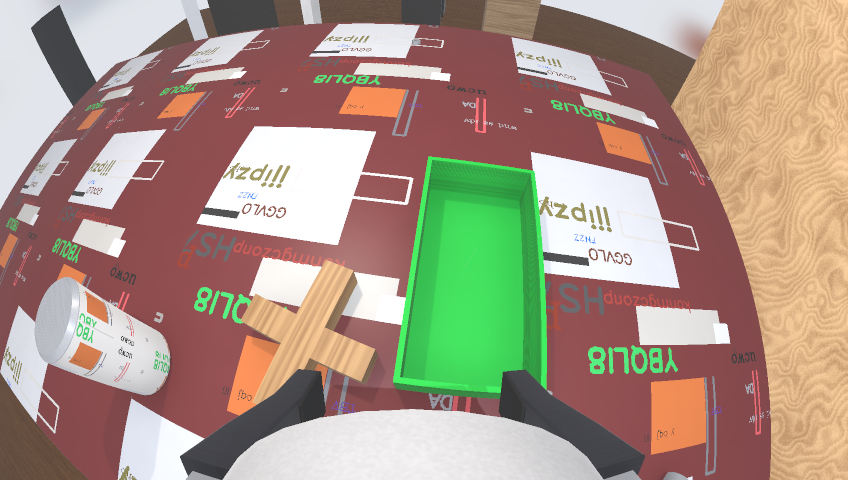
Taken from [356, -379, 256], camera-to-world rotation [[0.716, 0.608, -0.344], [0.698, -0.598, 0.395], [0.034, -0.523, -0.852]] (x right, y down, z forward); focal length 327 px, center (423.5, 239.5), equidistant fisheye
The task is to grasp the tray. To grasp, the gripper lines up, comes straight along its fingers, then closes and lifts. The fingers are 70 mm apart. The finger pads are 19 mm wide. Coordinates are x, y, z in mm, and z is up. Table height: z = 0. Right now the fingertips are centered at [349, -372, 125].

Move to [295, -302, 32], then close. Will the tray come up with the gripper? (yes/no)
yes

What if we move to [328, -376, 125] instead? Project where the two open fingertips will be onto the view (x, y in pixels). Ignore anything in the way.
[284, 359] and [454, 365]

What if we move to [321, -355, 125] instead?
[310, 317] and [475, 319]

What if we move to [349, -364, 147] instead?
[323, 371] and [529, 369]

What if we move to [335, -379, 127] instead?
[286, 377] and [463, 383]

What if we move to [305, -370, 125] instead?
[265, 313] and [423, 319]

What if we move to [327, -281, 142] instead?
[442, 201] and [583, 206]

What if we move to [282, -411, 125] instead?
[183, 329] and [315, 344]

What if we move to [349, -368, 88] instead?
[347, 393] and [487, 393]
